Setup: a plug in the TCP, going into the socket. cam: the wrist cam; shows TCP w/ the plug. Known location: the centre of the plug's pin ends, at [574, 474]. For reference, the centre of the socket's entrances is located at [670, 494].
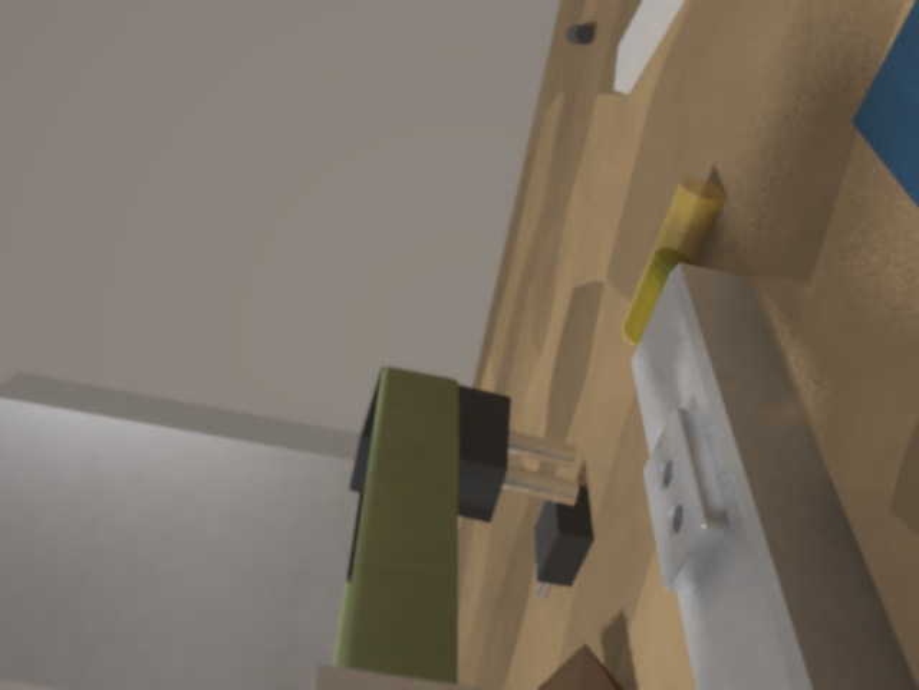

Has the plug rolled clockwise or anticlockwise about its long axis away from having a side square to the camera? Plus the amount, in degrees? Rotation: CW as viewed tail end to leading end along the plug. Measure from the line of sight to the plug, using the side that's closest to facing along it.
Clockwise, 35 degrees
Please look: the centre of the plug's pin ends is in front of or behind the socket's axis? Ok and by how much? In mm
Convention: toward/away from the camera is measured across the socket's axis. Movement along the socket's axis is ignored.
Behind, 0.6 mm
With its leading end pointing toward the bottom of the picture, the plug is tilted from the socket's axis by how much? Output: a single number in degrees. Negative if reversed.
3
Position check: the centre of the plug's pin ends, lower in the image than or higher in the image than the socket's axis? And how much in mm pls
Higher, 0.6 mm
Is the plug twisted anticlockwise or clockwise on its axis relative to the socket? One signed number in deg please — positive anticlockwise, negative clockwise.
8
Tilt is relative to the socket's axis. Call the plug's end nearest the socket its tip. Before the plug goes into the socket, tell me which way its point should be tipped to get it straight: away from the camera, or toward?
Away
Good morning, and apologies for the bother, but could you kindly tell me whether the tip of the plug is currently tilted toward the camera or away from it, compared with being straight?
Toward
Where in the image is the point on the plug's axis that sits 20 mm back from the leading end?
[476, 451]
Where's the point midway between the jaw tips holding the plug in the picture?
[411, 415]
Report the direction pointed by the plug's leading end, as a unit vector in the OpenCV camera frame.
[0.97, 0.23, 0.04]
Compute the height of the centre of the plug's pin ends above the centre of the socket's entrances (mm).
20.0 mm
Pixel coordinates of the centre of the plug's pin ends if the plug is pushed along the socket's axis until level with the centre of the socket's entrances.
[669, 491]
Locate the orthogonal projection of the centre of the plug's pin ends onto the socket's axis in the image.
[574, 477]
